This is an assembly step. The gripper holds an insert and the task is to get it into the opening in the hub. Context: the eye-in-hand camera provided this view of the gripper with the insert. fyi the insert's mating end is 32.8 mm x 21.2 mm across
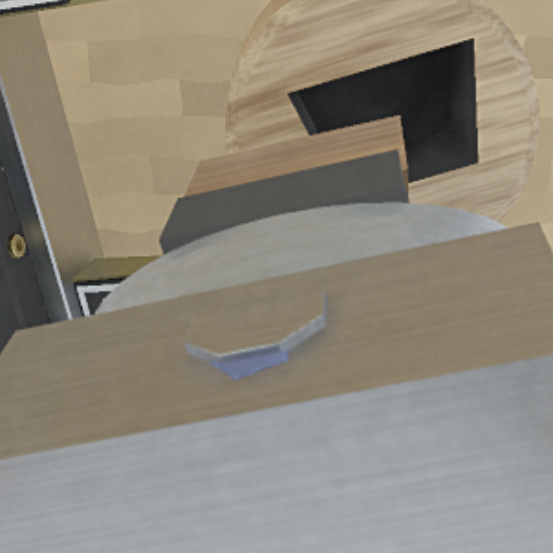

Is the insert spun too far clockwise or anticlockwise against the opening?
clockwise

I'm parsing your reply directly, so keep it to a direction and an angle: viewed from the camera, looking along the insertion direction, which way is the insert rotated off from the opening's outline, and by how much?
clockwise 2°

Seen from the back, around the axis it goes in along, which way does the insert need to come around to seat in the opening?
Counterclockwise

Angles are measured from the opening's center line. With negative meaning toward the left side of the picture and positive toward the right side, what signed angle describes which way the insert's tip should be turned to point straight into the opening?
-4°

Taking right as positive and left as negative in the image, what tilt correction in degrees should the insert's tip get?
-4°

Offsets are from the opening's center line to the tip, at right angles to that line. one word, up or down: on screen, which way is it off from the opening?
down

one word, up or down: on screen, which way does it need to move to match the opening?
up

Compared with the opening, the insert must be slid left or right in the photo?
Right

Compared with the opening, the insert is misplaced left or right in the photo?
Left

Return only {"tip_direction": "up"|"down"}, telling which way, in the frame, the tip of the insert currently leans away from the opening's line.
{"tip_direction": "up"}

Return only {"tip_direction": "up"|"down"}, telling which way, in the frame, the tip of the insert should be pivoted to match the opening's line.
{"tip_direction": "down"}

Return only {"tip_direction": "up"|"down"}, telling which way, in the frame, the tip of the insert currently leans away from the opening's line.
{"tip_direction": "up"}
